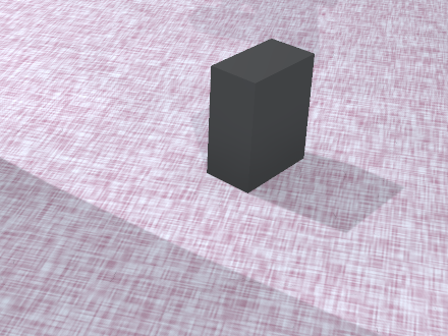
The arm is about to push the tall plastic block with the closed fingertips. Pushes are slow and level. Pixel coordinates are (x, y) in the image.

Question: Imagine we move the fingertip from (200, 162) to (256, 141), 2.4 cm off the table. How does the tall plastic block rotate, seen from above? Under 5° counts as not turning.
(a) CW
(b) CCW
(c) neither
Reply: b
